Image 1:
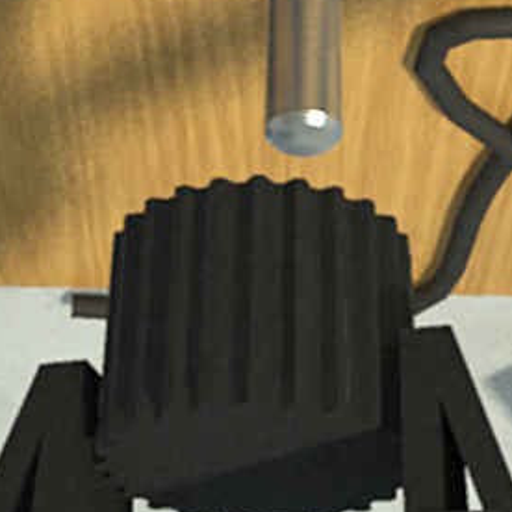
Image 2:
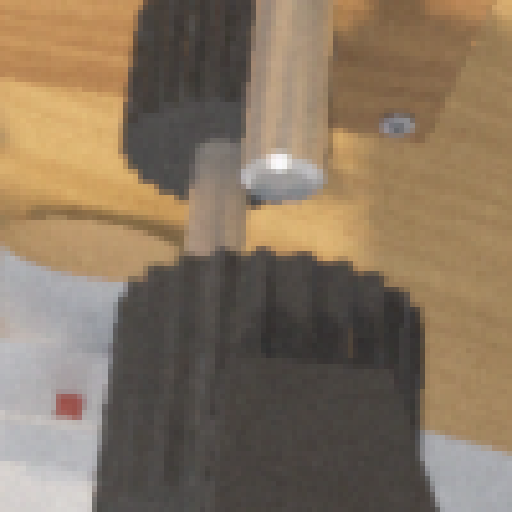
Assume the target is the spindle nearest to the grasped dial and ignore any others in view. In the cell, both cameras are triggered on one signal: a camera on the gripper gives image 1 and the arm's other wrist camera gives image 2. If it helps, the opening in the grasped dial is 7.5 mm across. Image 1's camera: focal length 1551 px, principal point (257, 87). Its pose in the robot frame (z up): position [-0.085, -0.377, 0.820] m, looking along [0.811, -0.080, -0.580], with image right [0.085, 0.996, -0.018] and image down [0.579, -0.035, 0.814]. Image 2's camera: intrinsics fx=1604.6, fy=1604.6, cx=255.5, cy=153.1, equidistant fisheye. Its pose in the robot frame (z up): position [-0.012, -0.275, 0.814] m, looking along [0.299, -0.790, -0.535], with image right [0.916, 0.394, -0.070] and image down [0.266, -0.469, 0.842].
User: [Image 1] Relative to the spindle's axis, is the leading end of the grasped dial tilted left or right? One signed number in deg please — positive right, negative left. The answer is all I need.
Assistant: 0
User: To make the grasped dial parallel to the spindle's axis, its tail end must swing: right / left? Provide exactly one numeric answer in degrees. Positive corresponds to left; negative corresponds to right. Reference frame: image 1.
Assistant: 0
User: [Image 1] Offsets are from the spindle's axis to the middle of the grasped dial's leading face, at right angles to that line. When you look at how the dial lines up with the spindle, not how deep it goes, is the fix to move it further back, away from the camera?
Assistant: No
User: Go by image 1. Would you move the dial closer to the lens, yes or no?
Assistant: Yes
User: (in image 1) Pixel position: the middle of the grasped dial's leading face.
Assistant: (261, 254)
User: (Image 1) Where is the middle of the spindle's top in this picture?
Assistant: (303, 140)
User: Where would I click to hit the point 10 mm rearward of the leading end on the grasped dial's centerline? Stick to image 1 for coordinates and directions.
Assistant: (259, 359)
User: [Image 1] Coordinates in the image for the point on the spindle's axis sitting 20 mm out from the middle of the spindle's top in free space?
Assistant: (303, 340)
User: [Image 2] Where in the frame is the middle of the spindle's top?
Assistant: (282, 186)
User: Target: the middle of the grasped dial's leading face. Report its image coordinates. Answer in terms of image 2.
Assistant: (270, 321)
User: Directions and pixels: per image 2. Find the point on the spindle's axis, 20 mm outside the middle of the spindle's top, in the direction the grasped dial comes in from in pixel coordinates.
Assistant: (266, 399)
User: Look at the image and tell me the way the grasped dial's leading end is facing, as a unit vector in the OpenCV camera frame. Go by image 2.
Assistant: [0.07, -0.84, 0.54]
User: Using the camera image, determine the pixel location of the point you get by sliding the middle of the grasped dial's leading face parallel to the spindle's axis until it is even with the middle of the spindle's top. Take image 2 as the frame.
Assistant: (278, 209)
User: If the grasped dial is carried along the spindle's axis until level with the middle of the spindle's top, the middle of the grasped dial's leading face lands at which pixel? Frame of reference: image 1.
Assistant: (263, 149)
